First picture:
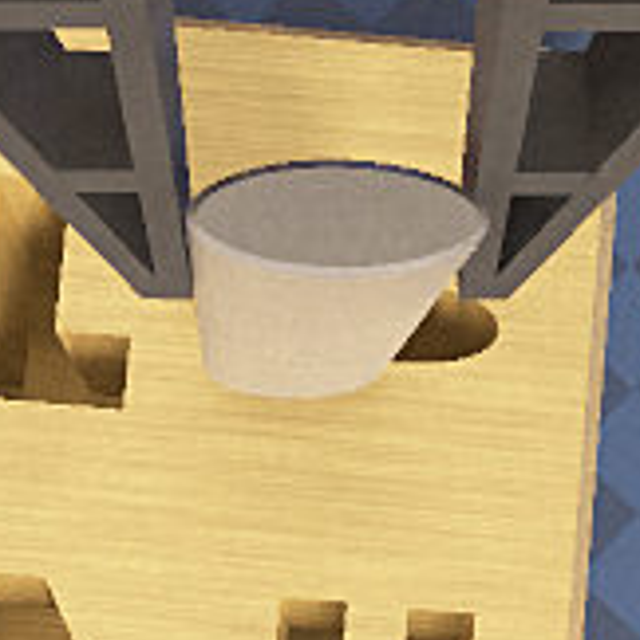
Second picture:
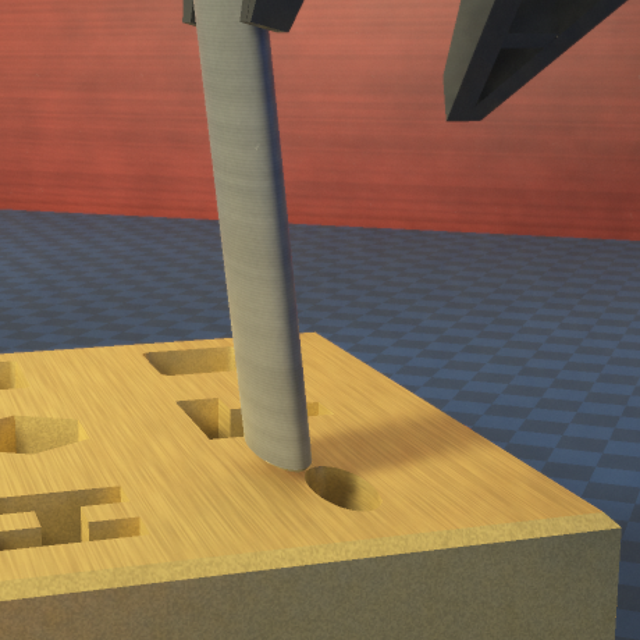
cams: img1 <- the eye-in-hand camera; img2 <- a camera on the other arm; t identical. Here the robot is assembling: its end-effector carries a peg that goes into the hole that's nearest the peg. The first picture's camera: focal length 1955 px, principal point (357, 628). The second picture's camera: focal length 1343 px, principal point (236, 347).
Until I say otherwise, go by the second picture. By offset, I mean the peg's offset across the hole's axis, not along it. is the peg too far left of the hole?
yes

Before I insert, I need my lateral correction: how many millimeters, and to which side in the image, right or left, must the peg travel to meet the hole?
10 mm, right

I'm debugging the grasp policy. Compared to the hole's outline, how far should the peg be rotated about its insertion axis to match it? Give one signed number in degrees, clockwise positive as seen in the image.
5°

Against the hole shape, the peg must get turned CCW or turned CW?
CW

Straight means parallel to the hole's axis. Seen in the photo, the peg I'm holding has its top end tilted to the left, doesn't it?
Yes

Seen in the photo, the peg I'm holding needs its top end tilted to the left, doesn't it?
No

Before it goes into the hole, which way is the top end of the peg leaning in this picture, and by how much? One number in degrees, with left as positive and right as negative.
6°

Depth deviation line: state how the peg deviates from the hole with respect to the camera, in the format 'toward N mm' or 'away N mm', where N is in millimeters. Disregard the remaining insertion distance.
away 9 mm

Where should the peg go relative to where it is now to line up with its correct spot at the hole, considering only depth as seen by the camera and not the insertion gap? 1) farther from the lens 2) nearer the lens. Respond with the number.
2

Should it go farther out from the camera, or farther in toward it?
Farther in toward the camera, 9 mm.

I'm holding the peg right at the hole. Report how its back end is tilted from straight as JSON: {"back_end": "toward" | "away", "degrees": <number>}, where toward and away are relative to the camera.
{"back_end": "toward", "degrees": 6}
